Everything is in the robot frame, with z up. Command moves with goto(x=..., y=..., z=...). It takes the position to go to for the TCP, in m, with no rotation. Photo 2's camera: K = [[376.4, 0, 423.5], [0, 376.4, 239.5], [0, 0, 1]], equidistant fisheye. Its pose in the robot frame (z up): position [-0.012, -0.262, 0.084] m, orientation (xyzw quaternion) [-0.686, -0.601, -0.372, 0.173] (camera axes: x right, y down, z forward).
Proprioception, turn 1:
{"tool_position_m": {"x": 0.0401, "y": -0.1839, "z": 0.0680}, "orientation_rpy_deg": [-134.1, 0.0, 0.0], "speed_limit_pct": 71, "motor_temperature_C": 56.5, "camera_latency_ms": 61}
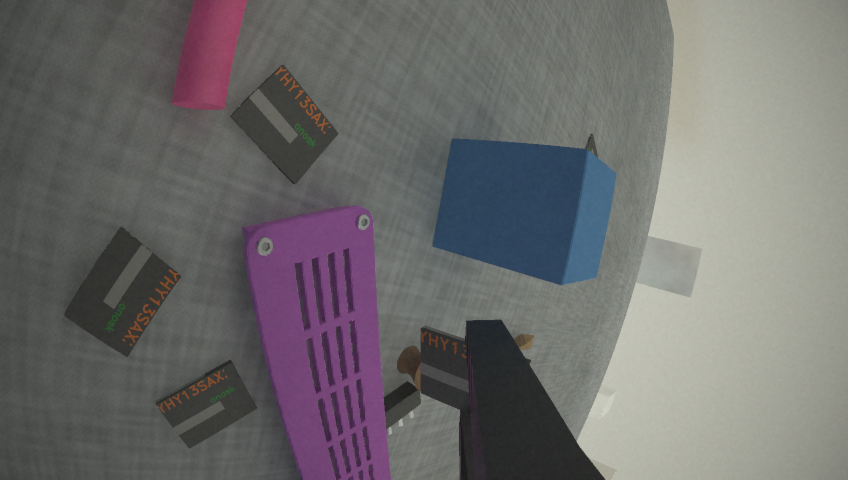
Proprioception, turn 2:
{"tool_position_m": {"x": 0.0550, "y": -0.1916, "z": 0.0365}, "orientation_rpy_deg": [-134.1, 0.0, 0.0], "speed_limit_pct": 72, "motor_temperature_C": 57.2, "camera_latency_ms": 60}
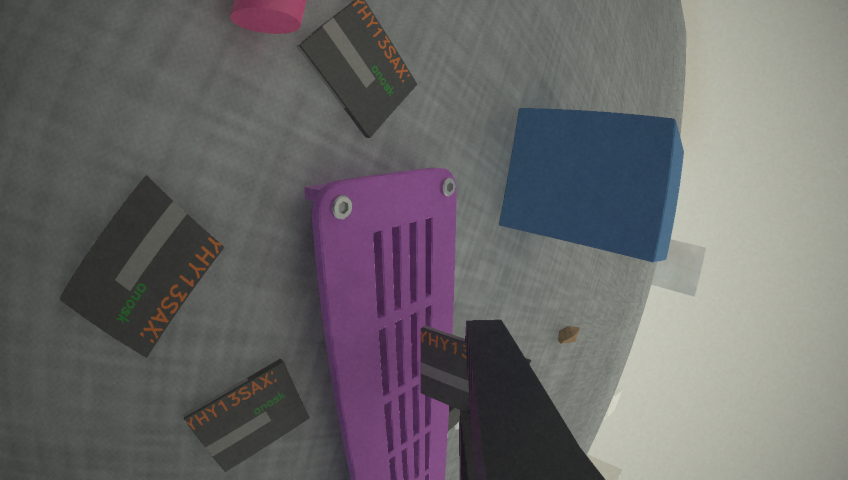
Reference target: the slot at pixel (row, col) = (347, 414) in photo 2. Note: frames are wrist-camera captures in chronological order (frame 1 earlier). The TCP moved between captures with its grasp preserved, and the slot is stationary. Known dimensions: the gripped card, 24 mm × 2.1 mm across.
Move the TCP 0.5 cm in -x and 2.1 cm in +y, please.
goto(x=0.0500, y=-0.1706, z=0.0365)
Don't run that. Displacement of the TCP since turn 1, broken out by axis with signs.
{"x": 0.0149, "y": -0.0077, "z": -0.0315}
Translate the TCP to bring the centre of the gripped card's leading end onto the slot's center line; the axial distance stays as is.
goto(x=0.0555, y=-0.1876, z=0.0365)
